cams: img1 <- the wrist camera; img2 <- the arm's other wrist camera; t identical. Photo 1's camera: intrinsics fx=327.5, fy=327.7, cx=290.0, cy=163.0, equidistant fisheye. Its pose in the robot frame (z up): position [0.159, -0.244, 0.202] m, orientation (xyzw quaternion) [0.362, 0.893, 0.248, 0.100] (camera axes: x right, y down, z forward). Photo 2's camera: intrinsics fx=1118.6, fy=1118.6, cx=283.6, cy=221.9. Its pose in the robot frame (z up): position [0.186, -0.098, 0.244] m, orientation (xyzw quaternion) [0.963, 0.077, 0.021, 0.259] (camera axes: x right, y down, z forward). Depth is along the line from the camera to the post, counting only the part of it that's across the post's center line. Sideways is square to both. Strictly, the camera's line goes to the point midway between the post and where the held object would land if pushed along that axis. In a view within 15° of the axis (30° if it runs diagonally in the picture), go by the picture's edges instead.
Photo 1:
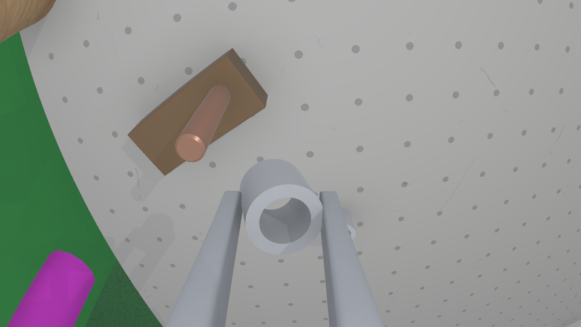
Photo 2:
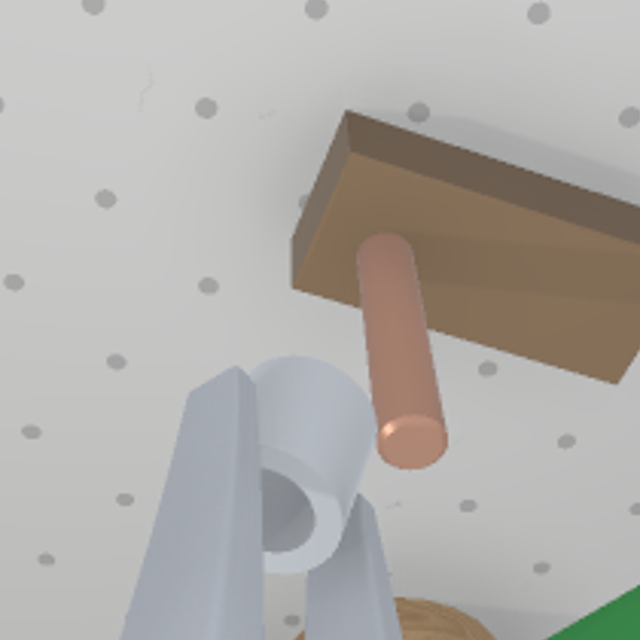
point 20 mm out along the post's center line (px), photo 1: [174, 177]
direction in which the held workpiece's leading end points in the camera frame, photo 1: [-0.21, -0.32, 0.92]
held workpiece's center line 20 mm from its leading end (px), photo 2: [265, 505]
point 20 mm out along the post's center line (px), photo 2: [425, 529]
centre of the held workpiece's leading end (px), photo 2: [306, 416]
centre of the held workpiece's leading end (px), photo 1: [272, 190]
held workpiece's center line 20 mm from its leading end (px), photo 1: [284, 219]

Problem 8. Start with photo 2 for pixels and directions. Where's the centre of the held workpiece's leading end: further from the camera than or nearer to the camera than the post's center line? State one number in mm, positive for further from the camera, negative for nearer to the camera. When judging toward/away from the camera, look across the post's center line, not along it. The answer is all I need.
-31

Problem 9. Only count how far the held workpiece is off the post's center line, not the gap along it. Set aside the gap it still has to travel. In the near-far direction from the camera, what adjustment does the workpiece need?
Move it farther from the camera.
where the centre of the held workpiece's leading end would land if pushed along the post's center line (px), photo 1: [275, 151]

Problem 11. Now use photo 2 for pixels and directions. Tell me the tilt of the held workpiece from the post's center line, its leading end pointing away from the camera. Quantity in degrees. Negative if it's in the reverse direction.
5
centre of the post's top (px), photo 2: [412, 447]

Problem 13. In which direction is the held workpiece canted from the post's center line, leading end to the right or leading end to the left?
right

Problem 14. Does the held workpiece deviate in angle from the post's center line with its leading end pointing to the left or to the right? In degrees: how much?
right, 16 deg
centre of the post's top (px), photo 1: [189, 149]
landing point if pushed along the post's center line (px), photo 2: [303, 316]
